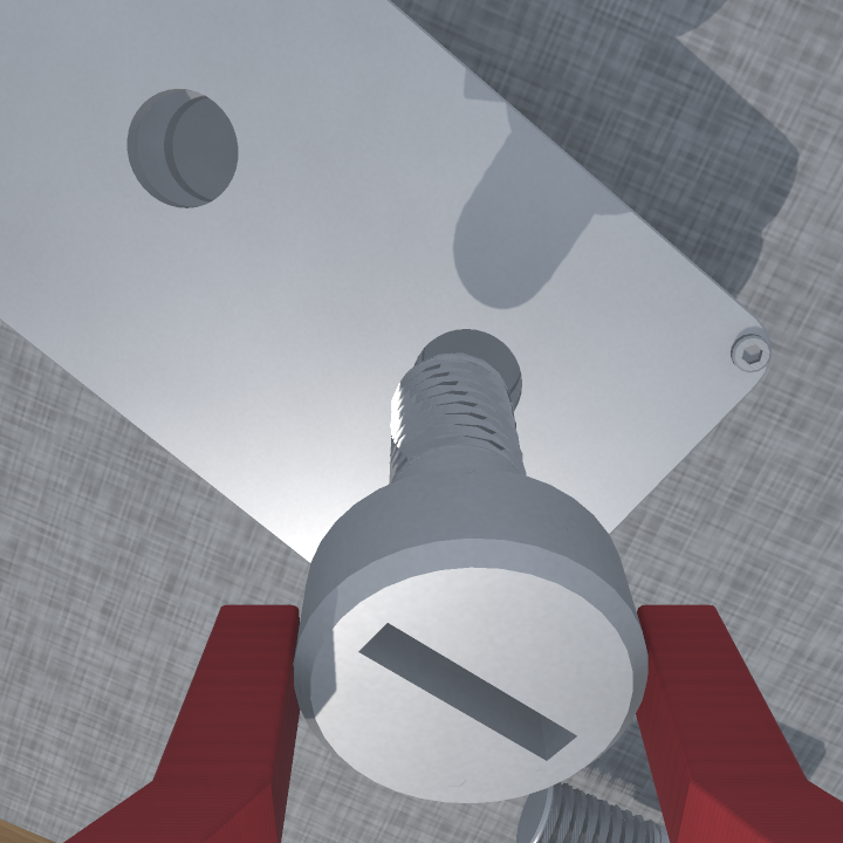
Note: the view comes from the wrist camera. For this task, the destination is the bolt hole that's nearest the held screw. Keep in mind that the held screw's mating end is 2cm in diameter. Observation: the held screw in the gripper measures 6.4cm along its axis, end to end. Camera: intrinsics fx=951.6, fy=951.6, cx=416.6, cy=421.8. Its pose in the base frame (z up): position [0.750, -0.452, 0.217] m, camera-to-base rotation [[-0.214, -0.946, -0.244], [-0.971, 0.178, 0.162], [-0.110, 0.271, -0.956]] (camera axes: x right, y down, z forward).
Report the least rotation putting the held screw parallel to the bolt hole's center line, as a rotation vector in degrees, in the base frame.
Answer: [-3, 15, 0]

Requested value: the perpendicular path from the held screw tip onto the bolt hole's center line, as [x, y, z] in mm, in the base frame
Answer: [-3.0, -0.1, 0.0]

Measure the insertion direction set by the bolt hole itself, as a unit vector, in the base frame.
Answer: [0.00, 0.00, -1.00]

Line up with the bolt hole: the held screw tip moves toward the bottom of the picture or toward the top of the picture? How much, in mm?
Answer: 3 mm down

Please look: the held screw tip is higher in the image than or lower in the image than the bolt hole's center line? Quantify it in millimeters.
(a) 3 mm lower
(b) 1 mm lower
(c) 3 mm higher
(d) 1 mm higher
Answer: c

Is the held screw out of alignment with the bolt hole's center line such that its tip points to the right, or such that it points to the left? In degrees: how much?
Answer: 6 deg left

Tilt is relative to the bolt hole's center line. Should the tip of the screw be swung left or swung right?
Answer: It should be swung right.

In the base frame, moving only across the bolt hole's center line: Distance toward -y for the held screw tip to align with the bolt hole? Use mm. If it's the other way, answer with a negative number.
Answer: 0

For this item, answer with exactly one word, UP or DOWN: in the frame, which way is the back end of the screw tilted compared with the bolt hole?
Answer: DOWN
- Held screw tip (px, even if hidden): (451, 404)
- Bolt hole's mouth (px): (466, 383)
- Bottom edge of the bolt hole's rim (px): (465, 436)
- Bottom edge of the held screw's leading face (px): (450, 451)
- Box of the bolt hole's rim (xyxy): [411, 329, 522, 436]
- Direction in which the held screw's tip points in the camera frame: [0.00, -0.49, 0.87]

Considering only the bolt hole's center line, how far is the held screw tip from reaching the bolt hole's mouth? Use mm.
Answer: Unclear from nearly end-on: about 24 to 43 mm. A side view would help.
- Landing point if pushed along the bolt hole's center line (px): (462, 368)
